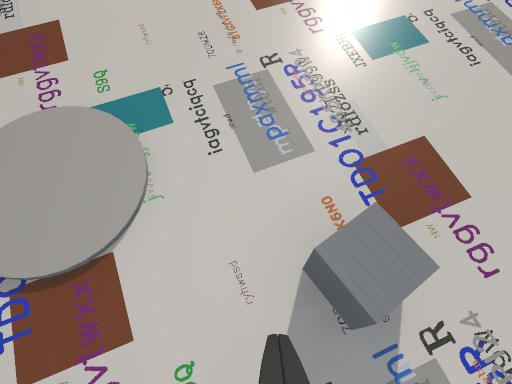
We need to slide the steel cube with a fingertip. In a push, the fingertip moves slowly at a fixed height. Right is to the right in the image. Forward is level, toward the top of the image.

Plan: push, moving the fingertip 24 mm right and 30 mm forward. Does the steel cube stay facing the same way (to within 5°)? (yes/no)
no
